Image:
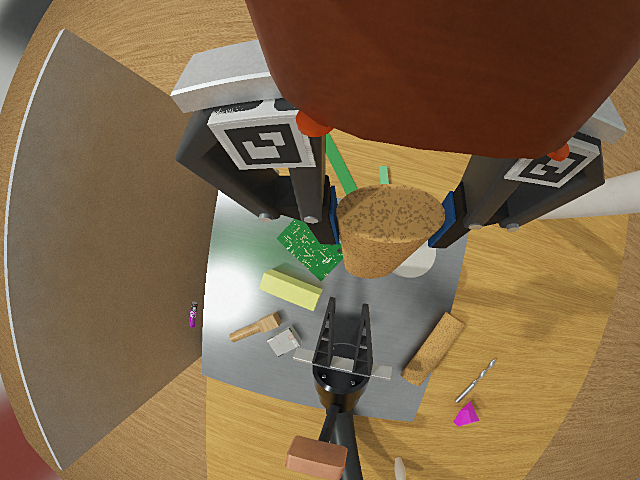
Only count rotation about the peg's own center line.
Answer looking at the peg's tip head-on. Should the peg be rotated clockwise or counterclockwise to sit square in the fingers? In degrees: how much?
Counterclockwise, 2°
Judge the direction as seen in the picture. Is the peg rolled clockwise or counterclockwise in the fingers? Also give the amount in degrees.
Counterclockwise, 2°
